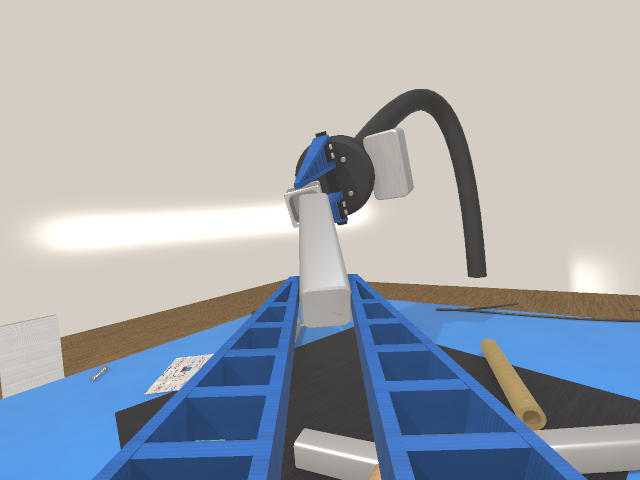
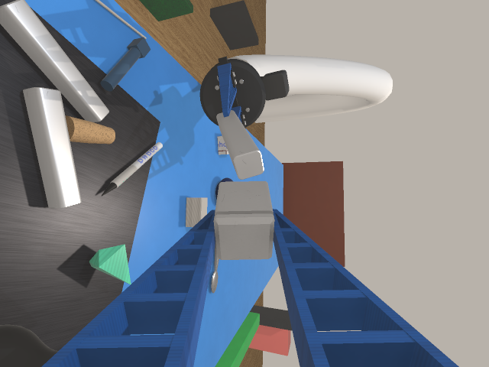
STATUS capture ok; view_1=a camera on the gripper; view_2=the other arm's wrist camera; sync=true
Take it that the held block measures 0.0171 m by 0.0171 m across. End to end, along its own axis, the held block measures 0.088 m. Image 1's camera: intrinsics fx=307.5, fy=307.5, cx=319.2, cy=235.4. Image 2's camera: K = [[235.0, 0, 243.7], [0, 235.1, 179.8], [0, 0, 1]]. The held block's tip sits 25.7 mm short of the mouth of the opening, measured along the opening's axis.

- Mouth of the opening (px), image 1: (305, 207)
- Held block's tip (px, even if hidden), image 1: (313, 207)
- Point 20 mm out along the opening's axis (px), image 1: (304, 213)
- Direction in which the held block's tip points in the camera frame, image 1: [-0.06, -0.47, 0.88]
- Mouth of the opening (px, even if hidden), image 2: (243, 200)
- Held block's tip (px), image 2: (249, 165)
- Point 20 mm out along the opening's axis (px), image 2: (243, 180)
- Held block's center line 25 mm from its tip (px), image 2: (241, 148)
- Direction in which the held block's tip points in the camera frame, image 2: [0.21, 0.52, -0.83]
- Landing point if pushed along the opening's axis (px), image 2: (251, 189)
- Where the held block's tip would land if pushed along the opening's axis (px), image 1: (314, 199)

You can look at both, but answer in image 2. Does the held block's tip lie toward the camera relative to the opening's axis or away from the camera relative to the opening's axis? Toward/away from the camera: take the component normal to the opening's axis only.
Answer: Toward

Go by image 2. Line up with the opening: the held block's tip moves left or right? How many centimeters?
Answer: 0.40 cm left

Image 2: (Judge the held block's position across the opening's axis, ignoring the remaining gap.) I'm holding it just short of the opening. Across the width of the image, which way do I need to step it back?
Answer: To the left.

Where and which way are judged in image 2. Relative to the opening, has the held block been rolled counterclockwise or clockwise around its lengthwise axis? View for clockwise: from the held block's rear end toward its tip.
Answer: Clockwise

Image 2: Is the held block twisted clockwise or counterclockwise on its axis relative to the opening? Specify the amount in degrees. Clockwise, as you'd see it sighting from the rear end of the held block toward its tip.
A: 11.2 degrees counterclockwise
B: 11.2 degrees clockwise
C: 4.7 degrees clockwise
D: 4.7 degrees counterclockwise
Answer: B

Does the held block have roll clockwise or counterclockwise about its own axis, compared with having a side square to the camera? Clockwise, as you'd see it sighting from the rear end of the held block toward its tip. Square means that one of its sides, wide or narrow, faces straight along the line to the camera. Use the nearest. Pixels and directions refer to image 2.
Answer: Counterclockwise

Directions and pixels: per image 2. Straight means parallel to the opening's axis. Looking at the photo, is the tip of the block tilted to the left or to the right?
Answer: To the right.

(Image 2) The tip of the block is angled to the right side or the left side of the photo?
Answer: It is angled to the right side.

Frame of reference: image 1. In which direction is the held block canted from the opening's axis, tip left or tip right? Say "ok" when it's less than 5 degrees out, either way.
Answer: ok

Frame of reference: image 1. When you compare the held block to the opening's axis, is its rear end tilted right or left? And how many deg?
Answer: 3.5 degrees right
